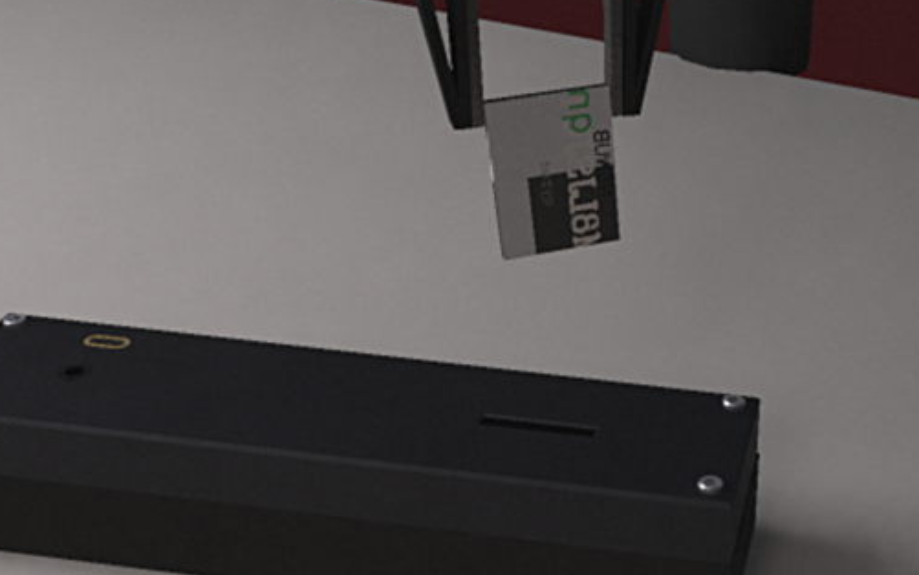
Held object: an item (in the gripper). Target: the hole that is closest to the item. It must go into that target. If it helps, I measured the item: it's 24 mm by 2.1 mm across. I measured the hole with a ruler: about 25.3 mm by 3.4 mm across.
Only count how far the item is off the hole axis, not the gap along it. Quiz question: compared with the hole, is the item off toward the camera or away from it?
Toward it

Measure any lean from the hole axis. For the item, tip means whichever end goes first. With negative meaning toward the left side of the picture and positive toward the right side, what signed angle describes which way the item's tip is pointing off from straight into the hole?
+3.3°

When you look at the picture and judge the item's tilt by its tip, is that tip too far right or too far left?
The tip is too far right.

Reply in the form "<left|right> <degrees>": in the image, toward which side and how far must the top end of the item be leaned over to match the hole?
right 3.3

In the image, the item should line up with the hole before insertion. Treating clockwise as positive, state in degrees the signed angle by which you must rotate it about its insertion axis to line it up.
+29.3°

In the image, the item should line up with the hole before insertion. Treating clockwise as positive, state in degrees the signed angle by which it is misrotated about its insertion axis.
-29.3°

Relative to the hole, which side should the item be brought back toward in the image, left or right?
Left
